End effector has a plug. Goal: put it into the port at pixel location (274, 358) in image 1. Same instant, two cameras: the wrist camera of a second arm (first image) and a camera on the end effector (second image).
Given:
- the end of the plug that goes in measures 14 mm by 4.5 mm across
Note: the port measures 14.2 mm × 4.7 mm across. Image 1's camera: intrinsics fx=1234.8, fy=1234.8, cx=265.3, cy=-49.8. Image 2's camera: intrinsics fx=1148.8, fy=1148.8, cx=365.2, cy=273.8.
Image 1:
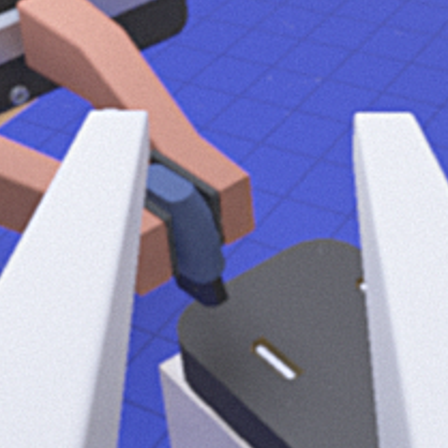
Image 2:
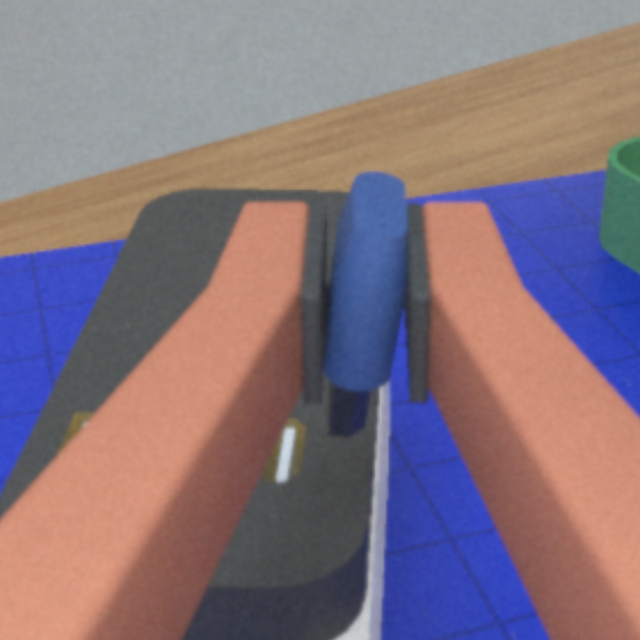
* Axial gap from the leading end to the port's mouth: 16 mm
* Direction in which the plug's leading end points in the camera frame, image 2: [-0.14, 0.84, 0.53]
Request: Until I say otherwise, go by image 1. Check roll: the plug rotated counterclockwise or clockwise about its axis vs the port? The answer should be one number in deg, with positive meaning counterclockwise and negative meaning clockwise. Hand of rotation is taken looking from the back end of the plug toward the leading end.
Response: 3
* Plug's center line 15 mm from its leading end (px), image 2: (363, 300)
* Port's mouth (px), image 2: (285, 448)
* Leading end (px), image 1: (199, 291)
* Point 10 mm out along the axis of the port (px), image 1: (271, 320)
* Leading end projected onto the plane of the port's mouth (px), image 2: (347, 502)
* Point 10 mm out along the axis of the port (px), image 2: (283, 389)
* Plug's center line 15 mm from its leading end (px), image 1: (181, 234)
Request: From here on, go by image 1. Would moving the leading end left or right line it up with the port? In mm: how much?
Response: 14 mm right
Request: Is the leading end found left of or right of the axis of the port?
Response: Left
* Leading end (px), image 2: (346, 401)
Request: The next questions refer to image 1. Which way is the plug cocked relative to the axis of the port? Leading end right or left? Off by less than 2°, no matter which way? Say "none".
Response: Right
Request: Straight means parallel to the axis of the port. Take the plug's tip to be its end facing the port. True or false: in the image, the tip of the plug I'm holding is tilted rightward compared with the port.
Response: True
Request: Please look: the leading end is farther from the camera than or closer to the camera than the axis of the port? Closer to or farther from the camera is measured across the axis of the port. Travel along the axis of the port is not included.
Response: Farther
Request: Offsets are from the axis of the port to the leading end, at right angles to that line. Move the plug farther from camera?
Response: No
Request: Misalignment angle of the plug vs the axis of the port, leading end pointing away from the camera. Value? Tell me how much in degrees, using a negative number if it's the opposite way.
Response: 2
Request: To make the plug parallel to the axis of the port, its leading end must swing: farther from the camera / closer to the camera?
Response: Closer
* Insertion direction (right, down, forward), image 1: [0.08, 0.91, 0.41]
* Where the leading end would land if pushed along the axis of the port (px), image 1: (207, 352)
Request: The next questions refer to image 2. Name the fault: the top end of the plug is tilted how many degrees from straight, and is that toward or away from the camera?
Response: 4 degrees toward the camera
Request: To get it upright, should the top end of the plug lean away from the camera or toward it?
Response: away
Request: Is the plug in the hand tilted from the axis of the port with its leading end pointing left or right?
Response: Left
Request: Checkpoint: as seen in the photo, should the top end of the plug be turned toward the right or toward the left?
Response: left
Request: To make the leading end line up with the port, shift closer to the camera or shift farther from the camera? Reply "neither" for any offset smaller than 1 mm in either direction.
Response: Farther
